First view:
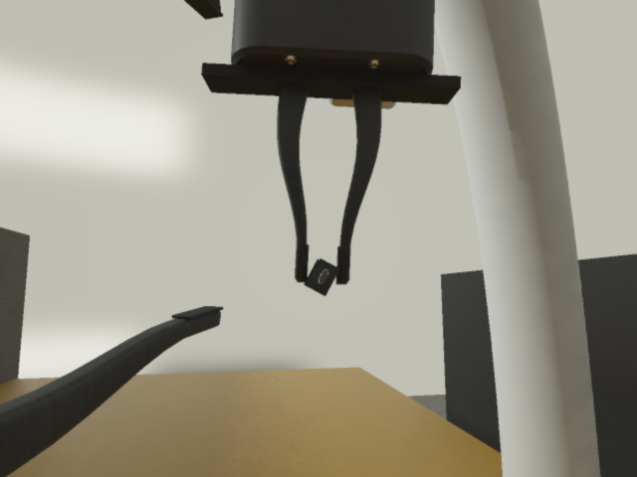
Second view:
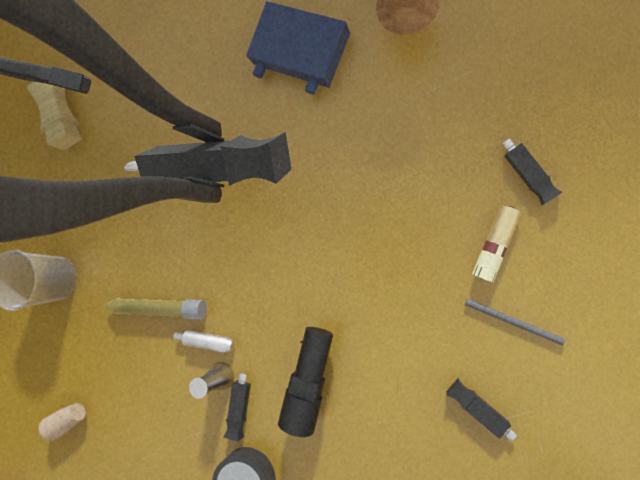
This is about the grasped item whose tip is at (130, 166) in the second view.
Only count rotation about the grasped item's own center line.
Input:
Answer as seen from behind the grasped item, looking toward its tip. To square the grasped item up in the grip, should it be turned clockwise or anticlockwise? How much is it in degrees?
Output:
Clockwise, 25 degrees
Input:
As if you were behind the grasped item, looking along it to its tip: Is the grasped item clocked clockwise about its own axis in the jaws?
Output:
No
